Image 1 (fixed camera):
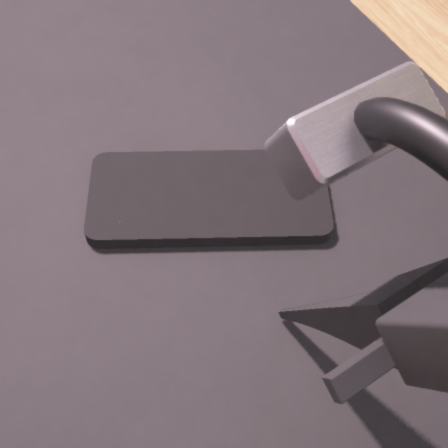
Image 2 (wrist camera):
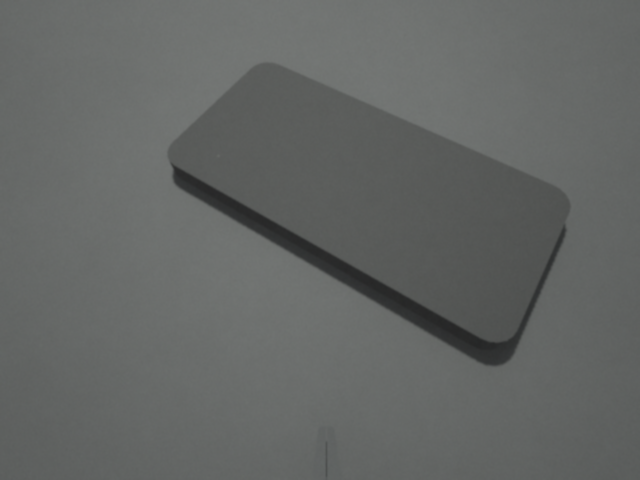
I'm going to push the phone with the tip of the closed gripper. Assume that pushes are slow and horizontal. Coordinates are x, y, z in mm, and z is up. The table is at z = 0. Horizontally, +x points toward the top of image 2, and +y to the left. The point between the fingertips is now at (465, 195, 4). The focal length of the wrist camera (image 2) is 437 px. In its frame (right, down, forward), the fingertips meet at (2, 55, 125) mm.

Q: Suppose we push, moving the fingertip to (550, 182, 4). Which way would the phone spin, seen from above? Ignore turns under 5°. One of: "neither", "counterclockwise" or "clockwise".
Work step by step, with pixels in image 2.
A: The push goes from (326, 431) to (357, 191).
In image 2, it goes mostly up.
The center of mass is at (359, 181).
The push's line passes through the center of mass.
Pushing up, through the center of mass, slides it with almost no turn.
Answer: neither

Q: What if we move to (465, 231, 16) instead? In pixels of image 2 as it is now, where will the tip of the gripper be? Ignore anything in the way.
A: (191, 427)

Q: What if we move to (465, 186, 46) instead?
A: (368, 408)

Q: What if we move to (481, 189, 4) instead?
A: (346, 377)
